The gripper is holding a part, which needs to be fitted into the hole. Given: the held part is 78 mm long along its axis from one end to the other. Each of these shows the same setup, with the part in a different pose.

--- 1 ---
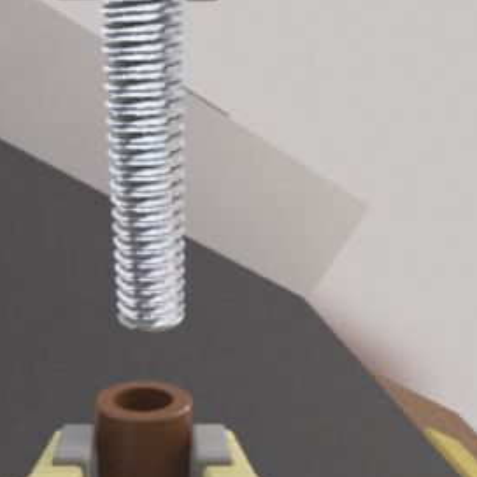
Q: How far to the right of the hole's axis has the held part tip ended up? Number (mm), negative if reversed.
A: +1.7
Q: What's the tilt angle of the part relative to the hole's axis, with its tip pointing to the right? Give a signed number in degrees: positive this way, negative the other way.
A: +1
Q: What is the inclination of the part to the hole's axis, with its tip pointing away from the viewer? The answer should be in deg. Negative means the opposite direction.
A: +11
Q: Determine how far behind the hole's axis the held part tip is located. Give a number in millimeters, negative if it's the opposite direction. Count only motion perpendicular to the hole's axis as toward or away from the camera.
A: -8.4
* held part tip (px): [151, 317]
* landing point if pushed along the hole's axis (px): [151, 416]

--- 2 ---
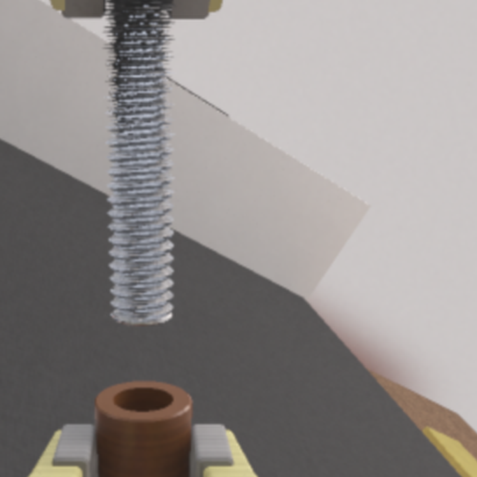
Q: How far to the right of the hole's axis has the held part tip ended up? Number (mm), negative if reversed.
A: 0.0
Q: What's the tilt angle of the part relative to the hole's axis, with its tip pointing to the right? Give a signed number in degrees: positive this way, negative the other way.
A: 0
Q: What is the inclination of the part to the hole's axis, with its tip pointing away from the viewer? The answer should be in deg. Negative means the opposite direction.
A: 0
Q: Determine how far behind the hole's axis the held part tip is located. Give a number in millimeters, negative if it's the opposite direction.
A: 0.0
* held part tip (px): [142, 317]
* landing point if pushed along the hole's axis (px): [143, 399]

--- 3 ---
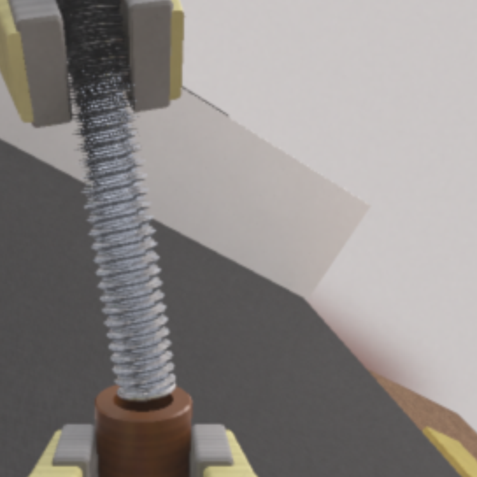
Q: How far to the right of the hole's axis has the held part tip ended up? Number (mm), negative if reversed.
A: +0.8
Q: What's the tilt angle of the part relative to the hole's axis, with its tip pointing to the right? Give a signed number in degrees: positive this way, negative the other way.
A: +8
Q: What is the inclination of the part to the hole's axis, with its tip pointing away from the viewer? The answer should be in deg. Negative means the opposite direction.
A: -4
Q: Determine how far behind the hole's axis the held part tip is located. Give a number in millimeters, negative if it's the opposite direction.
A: -4.3
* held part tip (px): [147, 390]
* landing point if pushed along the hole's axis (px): [147, 407]

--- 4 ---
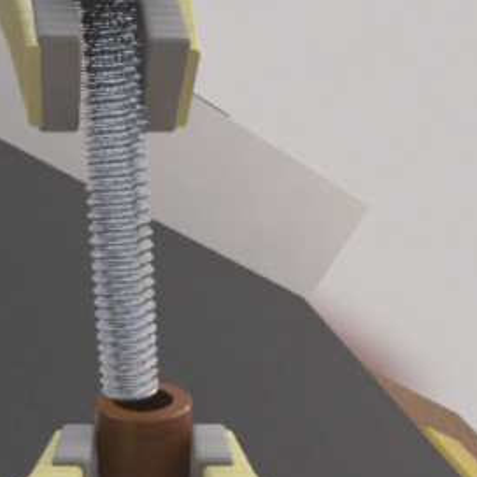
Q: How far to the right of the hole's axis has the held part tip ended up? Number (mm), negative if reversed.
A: -2.7
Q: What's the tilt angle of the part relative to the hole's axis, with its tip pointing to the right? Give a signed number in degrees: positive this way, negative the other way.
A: +2
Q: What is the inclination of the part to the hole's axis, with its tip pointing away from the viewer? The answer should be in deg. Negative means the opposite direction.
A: 0
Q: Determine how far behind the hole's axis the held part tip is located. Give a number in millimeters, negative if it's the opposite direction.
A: +3.5
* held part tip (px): [130, 391]
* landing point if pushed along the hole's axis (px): [130, 392]

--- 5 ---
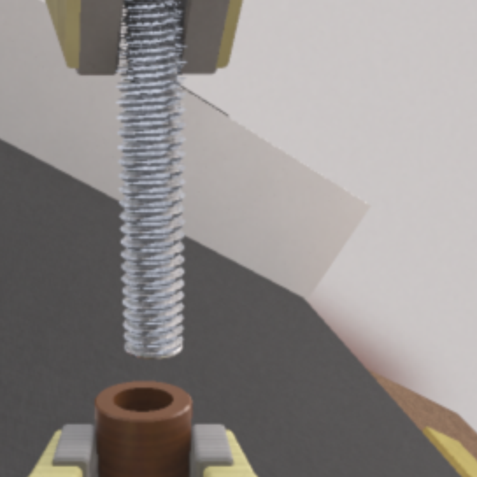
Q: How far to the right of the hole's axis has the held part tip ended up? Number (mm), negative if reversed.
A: +2.2
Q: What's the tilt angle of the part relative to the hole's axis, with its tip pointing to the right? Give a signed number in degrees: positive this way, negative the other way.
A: 0
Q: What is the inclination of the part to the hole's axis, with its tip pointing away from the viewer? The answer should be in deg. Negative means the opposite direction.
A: +4
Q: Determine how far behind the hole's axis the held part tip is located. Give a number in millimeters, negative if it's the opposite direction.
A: +3.6
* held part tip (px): [153, 348]
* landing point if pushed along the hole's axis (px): [153, 392]
